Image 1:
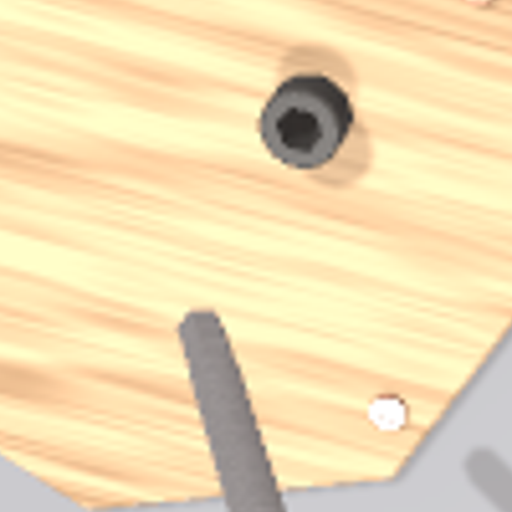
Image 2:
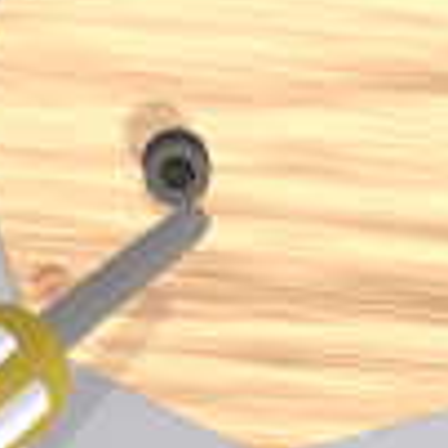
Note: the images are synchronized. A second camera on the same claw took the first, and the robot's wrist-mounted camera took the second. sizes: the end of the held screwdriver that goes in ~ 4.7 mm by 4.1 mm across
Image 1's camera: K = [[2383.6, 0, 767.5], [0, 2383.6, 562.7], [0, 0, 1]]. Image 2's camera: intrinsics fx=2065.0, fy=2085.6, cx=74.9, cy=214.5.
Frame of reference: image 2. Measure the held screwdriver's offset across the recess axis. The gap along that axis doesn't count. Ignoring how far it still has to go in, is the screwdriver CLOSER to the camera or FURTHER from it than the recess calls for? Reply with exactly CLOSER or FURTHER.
CLOSER
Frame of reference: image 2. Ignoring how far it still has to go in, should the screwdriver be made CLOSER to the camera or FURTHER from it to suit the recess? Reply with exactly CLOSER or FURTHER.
FURTHER
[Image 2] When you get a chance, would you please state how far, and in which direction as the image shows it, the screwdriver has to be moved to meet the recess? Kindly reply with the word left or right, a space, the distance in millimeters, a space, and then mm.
left 1.2 mm
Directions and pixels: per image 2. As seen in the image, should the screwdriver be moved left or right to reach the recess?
Left
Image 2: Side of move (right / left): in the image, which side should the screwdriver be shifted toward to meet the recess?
Left
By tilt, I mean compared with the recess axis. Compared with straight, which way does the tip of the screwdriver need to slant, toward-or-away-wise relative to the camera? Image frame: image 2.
Toward the camera
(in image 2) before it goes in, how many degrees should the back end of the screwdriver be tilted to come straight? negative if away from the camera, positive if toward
-5.2°
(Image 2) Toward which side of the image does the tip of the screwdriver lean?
Right
